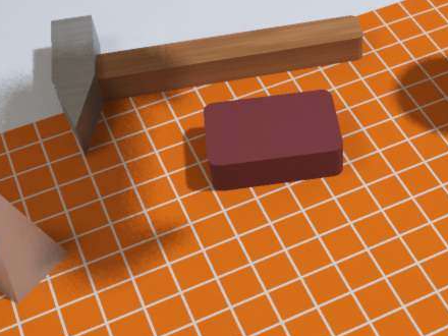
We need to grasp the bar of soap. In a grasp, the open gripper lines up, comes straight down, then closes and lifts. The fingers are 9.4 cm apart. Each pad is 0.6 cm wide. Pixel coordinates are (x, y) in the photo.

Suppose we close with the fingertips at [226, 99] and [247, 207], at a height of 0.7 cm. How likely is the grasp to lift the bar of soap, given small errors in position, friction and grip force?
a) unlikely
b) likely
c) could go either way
b
